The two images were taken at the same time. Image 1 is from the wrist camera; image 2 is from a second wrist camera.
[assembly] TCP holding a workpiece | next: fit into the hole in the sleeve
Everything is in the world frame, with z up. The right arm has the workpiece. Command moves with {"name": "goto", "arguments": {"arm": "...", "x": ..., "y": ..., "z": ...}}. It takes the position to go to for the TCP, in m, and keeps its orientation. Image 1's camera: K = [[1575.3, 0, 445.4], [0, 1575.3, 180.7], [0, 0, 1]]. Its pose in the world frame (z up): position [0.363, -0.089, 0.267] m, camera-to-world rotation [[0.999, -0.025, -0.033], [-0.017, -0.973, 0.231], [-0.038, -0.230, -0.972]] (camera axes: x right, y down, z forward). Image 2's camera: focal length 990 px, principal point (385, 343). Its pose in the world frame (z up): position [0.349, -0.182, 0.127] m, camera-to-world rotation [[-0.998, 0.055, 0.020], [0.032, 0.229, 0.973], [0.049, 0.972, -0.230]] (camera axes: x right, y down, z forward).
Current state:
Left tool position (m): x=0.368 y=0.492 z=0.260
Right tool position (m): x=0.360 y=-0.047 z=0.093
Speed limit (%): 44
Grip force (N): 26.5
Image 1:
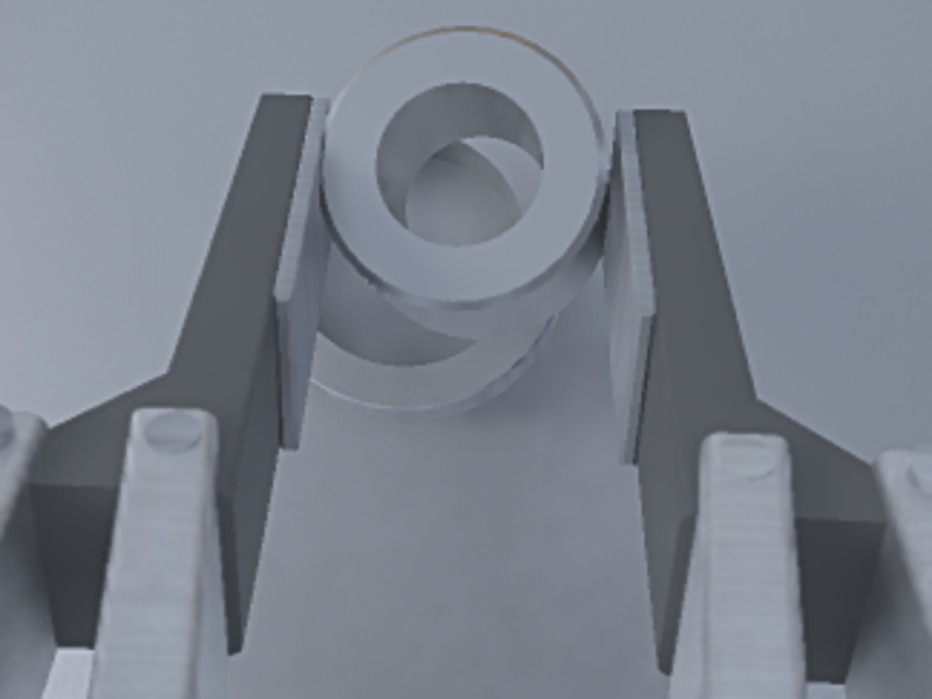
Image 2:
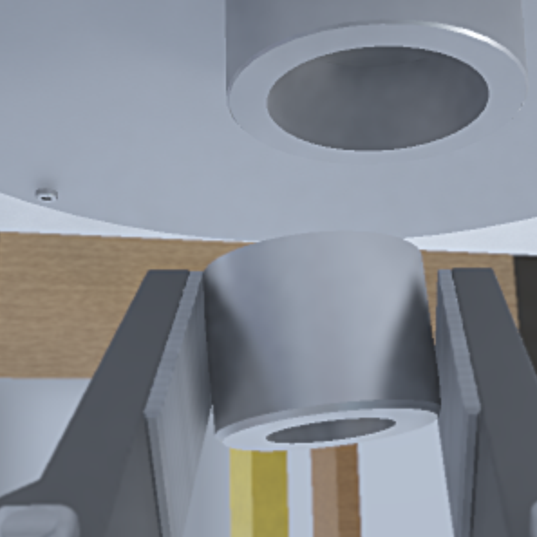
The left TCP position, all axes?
x=0.368 y=0.492 z=0.260
